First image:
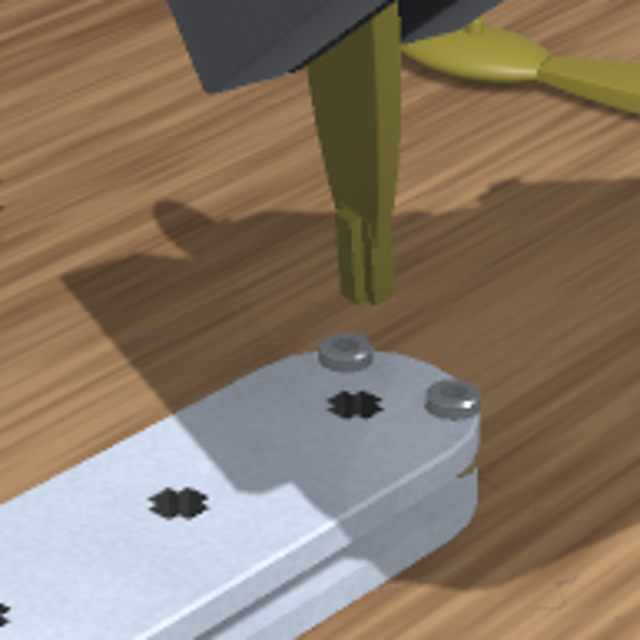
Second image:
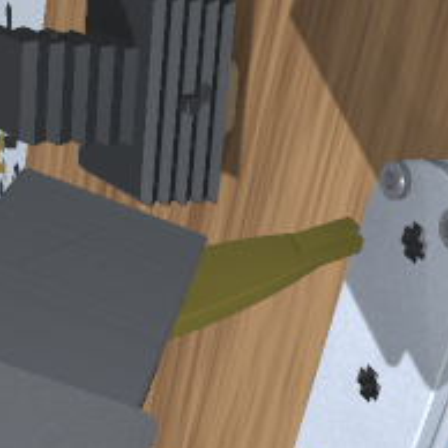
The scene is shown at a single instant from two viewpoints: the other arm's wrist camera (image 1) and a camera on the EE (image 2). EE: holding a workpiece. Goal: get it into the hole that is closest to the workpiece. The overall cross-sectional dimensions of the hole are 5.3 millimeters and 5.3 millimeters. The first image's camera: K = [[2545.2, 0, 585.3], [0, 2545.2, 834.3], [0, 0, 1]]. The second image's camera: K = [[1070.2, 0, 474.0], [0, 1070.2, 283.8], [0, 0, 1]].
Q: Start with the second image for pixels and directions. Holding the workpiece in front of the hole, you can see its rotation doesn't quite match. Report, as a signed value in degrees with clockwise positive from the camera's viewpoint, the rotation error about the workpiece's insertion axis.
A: +9 degrees
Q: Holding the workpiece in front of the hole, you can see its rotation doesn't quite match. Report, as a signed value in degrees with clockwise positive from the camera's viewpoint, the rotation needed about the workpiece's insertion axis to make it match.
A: -9 degrees
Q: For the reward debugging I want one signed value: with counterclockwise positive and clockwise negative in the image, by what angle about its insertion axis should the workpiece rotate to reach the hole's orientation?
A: 9°
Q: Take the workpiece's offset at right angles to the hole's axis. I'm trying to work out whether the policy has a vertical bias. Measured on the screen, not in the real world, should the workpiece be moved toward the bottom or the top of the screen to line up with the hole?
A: Bottom
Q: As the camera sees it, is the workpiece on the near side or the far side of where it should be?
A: the near side
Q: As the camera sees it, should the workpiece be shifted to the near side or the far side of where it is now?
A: the far side
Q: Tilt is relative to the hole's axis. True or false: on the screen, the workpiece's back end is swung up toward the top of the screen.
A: False
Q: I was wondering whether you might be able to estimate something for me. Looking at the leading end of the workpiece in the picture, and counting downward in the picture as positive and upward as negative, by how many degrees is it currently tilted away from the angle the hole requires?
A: -12°
